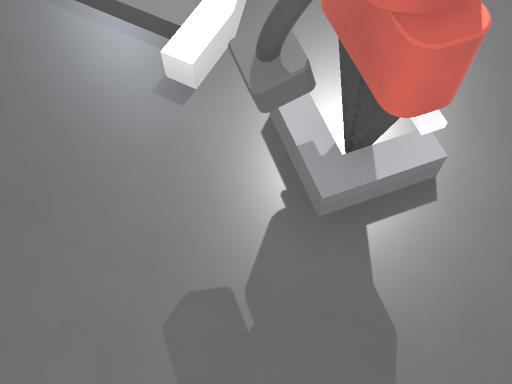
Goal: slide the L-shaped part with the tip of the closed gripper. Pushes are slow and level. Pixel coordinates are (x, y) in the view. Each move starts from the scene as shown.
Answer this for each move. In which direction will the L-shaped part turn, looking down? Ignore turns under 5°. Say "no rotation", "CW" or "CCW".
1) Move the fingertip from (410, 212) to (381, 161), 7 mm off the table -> CCW
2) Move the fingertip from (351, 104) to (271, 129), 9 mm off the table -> CCW
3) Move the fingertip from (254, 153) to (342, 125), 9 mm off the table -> CW
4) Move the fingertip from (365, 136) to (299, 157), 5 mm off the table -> CCW
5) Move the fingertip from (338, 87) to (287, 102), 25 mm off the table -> CCW
